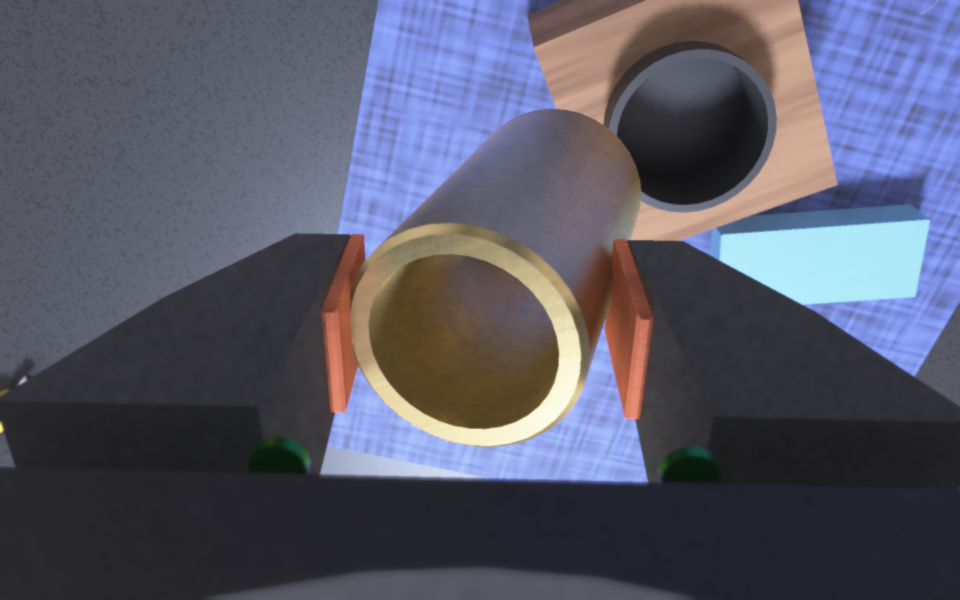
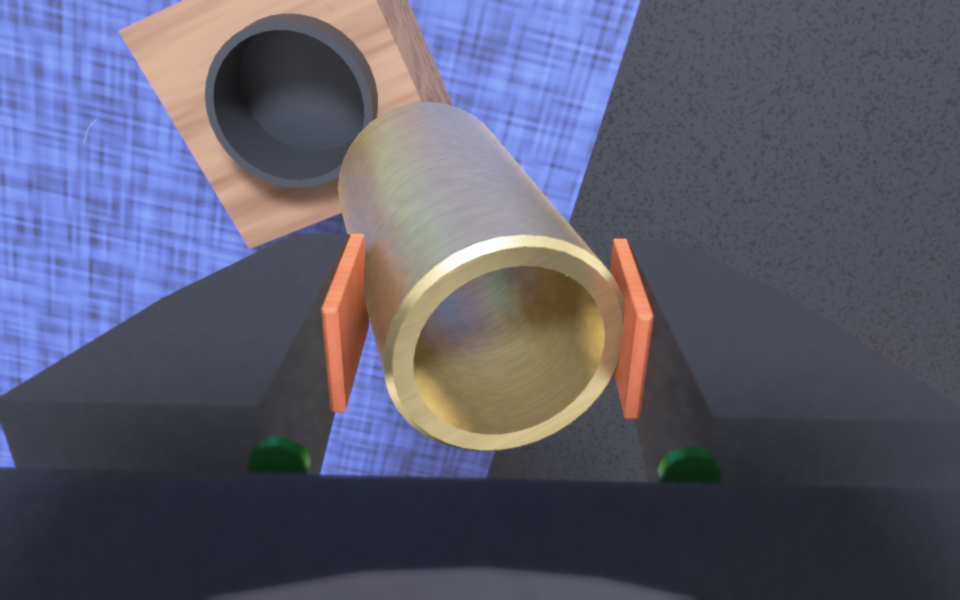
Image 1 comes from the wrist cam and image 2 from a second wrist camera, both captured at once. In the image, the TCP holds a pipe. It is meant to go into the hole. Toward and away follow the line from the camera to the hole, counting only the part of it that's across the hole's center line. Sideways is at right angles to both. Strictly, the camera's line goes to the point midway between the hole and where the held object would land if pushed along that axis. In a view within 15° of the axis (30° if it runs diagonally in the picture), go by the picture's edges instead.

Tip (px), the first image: (554, 194)
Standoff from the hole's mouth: 47.4 mm
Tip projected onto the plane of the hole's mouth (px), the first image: (541, 124)
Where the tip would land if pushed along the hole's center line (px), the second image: (439, 118)
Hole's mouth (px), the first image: (691, 134)

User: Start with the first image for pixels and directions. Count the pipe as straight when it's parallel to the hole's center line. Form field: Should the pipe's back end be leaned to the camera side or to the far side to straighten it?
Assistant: The back end should be leaned 8° to the far side.
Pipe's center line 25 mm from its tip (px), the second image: (452, 242)
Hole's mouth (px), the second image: (289, 108)
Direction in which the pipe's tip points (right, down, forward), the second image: [-0.24, -0.48, 0.84]
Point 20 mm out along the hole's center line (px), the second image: (268, 132)
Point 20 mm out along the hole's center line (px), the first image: (710, 161)

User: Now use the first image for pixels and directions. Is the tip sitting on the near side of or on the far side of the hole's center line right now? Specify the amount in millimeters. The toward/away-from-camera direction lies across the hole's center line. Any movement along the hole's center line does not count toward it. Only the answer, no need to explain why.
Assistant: Near side, 19.2 mm

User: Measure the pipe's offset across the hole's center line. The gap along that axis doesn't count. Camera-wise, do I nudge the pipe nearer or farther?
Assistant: farther
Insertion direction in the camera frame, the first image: [0.02, -0.48, 0.88]
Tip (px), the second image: (424, 187)

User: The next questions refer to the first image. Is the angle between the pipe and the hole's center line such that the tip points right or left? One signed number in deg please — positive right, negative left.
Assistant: 13

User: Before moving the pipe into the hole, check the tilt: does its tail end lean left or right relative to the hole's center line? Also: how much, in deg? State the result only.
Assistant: Left, 13°
